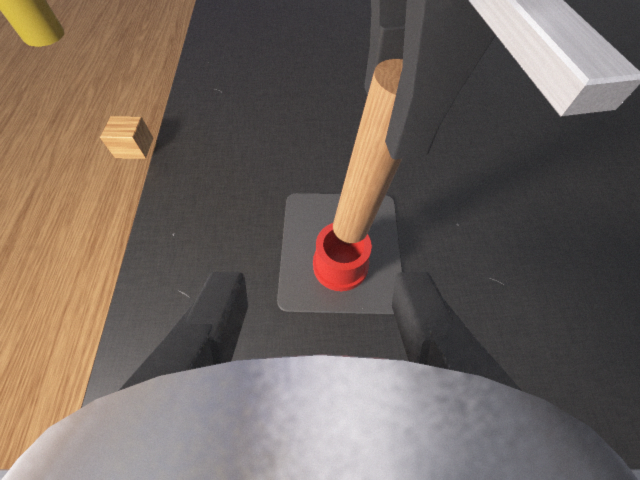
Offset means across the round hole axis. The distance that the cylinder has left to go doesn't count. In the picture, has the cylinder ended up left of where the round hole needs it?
No

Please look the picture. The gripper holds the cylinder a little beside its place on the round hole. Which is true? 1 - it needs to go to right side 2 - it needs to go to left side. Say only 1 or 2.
2

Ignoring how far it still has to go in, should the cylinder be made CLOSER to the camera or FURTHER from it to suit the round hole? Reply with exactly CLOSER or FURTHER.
CLOSER

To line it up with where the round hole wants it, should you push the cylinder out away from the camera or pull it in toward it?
Pull in

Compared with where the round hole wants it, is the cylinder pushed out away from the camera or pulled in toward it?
Pushed out

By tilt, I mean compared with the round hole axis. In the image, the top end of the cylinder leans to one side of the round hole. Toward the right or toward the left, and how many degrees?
Toward the right, 5.8°

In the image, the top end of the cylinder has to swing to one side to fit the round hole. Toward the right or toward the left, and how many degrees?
Toward the left, 5.8°
